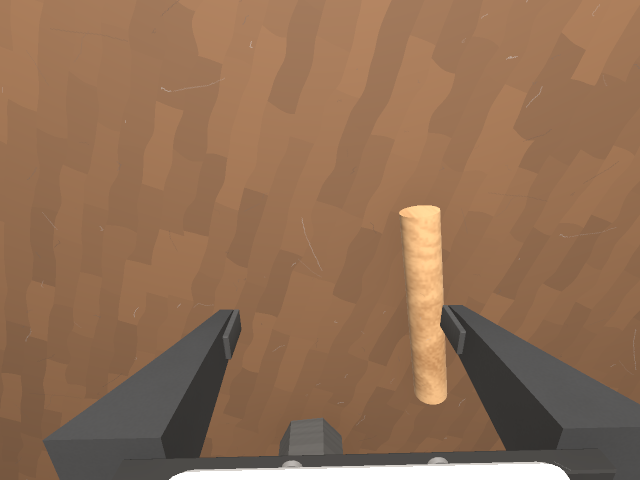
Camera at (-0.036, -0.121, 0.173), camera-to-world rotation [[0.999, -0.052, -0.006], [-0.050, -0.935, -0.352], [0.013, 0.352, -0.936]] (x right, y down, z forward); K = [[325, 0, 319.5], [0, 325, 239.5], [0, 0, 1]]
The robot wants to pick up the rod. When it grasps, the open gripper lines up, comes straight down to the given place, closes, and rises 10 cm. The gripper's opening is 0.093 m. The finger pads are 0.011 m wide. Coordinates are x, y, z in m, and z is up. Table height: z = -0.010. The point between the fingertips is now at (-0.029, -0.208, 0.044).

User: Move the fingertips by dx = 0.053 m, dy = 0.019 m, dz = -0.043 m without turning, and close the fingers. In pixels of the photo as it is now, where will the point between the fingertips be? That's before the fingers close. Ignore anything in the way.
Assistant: (427, 239)

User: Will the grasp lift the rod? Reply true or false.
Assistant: true

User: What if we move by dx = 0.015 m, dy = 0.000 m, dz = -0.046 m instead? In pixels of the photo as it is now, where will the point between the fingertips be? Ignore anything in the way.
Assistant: (360, 271)

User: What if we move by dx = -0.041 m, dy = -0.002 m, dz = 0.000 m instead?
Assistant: (252, 325)

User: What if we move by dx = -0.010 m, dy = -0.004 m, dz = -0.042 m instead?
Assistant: (319, 283)

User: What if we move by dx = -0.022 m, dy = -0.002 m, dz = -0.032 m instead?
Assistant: (296, 290)

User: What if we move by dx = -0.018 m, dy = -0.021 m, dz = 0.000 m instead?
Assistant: (306, 356)

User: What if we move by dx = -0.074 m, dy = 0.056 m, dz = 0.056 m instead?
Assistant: (50, 267)

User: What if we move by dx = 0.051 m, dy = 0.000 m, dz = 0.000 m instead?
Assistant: (451, 311)
